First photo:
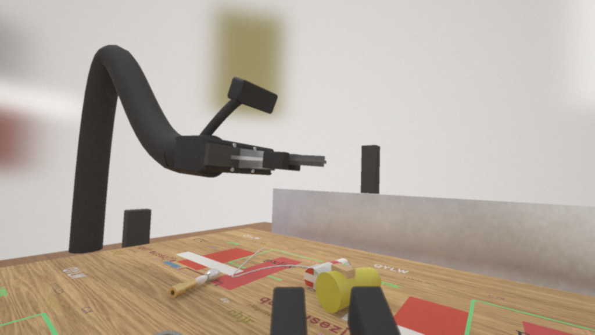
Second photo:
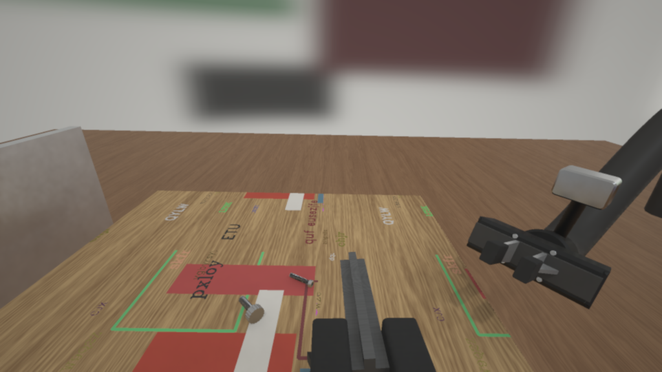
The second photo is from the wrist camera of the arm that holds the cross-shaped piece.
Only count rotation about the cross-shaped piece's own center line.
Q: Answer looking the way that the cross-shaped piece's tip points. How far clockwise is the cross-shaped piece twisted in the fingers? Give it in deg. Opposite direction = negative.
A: -4
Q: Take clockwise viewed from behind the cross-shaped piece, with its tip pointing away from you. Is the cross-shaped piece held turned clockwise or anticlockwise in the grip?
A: Anticlockwise
